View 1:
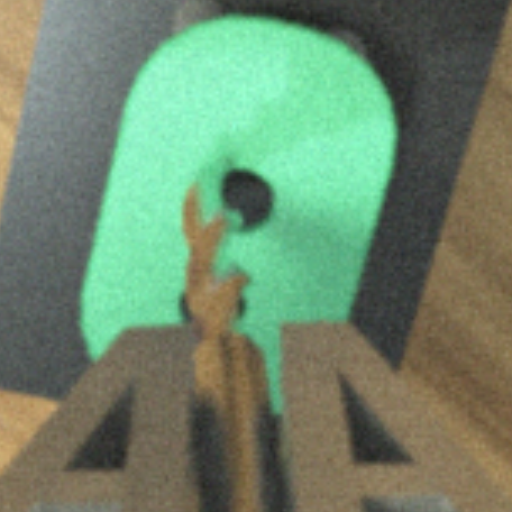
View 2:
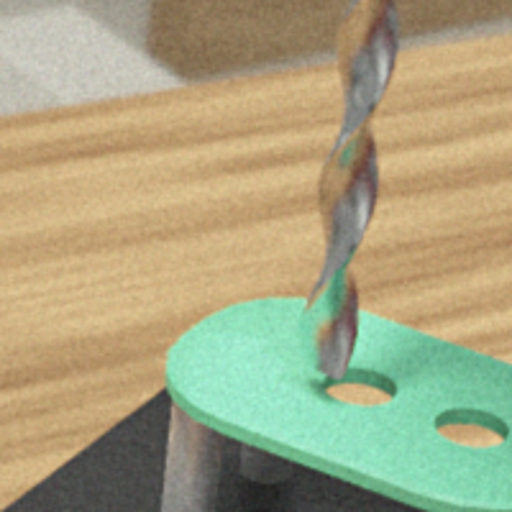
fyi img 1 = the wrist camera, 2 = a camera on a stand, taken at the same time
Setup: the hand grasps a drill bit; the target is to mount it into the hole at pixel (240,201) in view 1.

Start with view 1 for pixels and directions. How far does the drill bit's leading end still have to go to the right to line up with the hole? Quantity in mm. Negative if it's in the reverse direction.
3.1
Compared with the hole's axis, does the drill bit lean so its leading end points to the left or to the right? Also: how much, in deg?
Left, 3°
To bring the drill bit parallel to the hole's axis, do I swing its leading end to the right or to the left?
Right
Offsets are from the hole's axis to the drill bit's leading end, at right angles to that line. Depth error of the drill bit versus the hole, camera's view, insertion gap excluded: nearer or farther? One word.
nearer
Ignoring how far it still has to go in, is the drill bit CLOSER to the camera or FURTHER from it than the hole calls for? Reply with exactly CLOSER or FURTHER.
CLOSER
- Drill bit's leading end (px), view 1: (207, 182)
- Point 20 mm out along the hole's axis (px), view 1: (242, 282)
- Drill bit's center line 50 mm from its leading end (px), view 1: (236, 437)
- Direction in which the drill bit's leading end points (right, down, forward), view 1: [-0.05, -0.31, 0.95]
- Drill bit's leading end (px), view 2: (323, 365)
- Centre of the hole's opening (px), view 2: (360, 386)
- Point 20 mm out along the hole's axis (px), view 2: (386, 192)
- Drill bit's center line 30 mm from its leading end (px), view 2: (365, 59)
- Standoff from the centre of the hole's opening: 3.0 mm
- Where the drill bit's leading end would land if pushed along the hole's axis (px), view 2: (319, 394)
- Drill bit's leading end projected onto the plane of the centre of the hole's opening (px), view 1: (208, 172)
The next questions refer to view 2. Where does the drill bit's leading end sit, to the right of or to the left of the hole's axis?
Left
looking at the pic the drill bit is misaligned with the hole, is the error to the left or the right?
to the left
